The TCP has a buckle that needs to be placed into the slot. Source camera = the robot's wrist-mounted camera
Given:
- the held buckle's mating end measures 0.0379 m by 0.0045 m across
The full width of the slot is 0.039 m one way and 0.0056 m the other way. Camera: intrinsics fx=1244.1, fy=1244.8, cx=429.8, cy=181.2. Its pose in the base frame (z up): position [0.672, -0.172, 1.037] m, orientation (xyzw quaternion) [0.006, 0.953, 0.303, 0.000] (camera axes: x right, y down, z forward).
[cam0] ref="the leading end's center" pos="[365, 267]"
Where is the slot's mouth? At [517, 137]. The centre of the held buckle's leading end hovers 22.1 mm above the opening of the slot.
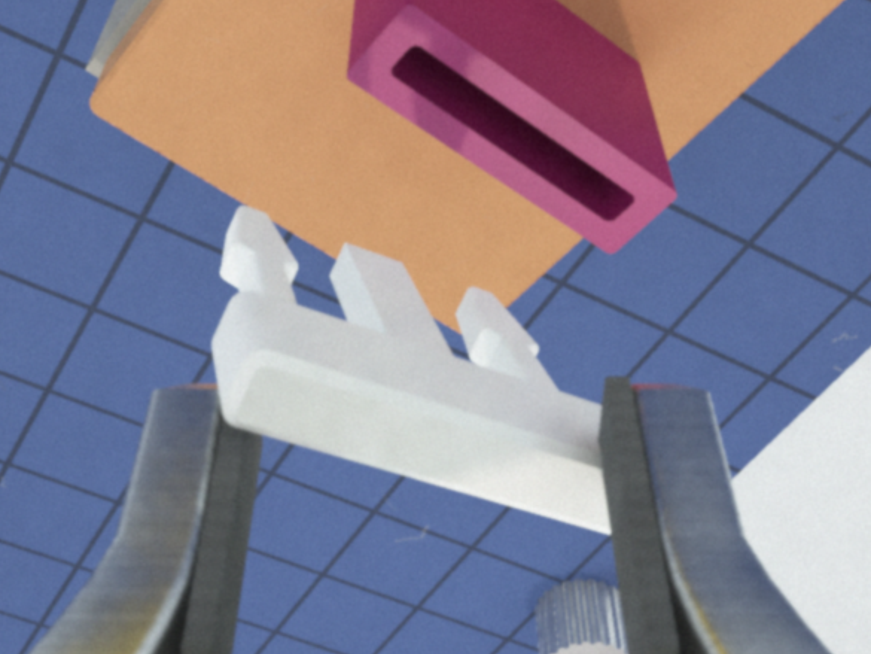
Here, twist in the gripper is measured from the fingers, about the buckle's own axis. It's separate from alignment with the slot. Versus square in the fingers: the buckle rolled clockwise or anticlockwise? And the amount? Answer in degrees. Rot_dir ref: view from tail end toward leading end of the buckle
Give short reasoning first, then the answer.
Across its leading end, its midline runs from [357, 284] to [373, 251]
Square in the fingers, that would run from [365, 284] to [364, 250]
So it's rolled about 26° clockwise
So: clockwise, 26°
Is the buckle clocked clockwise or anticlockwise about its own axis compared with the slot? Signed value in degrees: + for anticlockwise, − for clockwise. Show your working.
Across its leading end, its midline runs from [357, 284] to [373, 251]
Matched to the slot, that would run from [354, 282] to [376, 252]
So it's rolled about 11° anticlockwise
So: 11
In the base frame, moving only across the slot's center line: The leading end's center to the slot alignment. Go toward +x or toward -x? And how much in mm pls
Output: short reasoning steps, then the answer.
Move to the right ≈ 19.4 mm, along [-1.00, -0.01, 0.00]
Move further from the camera ≈ -3.5 mm, along [-0.01, 1.00, 0.00]
x: 19.4 × -1.0 + -3.5 × -0.01 = -19.4 mm
So: -x, 19.4 mm
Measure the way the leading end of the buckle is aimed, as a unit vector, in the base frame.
[0.24, 0.26, -0.94]
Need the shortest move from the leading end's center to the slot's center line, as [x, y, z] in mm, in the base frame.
[-19.4, -3.8, 0.0]
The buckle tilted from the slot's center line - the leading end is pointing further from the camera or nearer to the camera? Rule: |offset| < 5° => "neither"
further
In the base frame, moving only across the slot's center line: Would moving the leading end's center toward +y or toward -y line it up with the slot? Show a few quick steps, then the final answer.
Move to the right ≈ 19.4 mm, along [-1.00, -0.01, 0.00]
Move further from the camera ≈ -3.5 mm, along [-0.01, 1.00, 0.00]
y: 19.4 × -0.01 + -3.5 × 1.0 = -3.7 mm
So: -y
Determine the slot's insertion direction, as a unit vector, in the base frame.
[0.00, 0.00, -1.00]
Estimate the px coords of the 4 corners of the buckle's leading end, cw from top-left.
[239, 203], [496, 294], [480, 326], [224, 238]
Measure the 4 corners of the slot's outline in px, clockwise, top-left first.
[414, 42], [638, 198], [610, 224], [387, 72]
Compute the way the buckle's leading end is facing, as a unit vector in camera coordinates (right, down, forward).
[-0.24, -0.33, 0.91]
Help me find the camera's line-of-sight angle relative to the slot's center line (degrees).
33°
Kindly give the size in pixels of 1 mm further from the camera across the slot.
6.3
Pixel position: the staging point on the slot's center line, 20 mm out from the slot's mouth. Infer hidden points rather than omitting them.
[527, 230]
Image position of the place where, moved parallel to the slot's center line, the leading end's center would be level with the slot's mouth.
[371, 163]
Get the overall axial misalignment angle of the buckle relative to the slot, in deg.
20°
